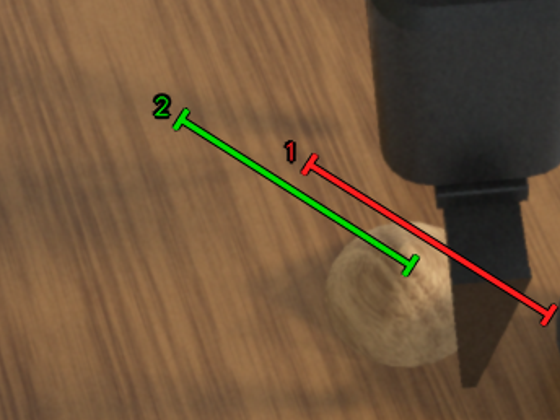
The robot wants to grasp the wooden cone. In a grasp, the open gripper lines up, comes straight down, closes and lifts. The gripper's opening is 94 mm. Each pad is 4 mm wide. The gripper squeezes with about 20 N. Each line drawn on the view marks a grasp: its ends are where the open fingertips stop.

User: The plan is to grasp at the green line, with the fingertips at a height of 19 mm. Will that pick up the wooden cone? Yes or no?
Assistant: No
